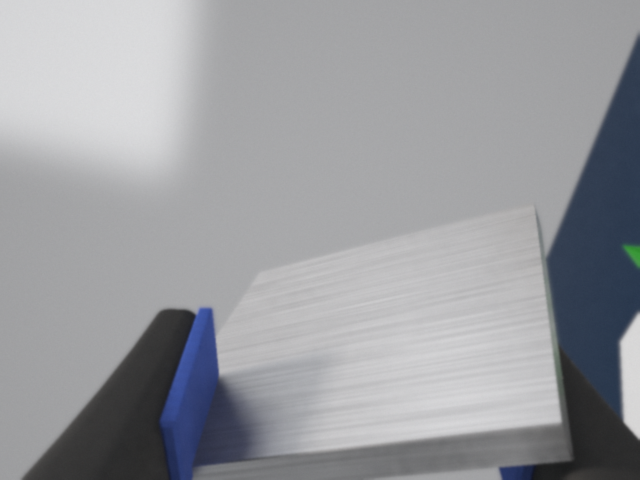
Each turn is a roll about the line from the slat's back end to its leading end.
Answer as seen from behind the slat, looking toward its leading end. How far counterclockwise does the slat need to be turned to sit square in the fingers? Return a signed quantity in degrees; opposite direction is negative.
-23

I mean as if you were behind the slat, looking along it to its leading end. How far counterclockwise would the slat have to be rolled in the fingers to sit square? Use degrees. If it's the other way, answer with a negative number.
-23

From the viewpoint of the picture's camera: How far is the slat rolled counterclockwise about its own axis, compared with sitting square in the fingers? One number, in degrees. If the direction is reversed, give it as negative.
23

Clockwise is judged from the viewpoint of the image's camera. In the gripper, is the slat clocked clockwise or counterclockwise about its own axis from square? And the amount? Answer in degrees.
Counterclockwise, 23°
